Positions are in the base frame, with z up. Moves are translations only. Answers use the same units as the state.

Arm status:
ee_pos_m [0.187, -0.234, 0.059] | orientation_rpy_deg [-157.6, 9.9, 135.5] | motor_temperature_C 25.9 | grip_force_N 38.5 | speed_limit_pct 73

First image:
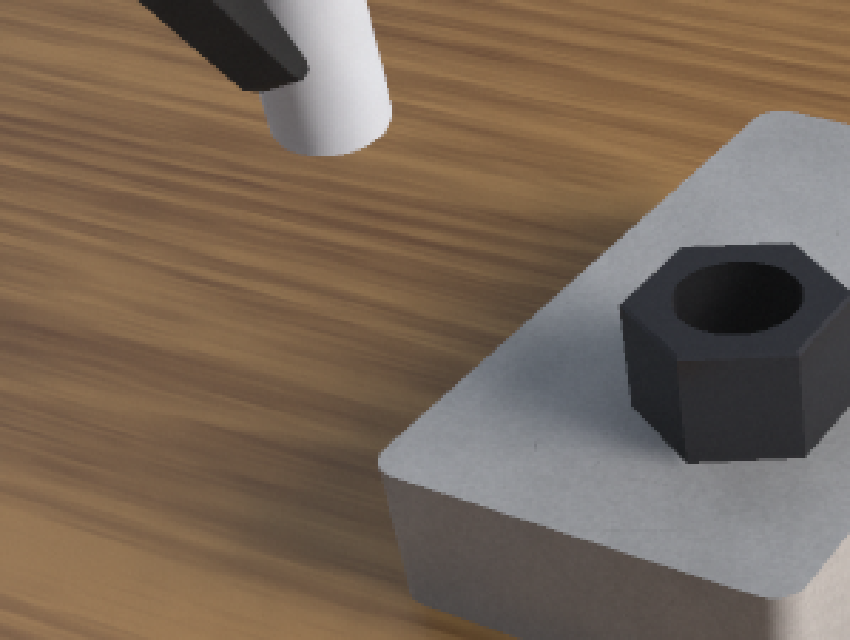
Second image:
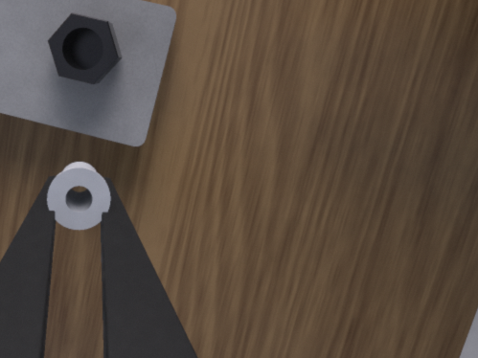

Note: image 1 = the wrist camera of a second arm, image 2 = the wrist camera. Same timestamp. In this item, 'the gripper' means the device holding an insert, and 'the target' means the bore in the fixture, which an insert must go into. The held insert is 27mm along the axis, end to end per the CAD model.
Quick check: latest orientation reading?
[-157.6, 9.9, 135.5]

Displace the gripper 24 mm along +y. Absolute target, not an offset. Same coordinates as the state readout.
[0.187, -0.210, 0.059]
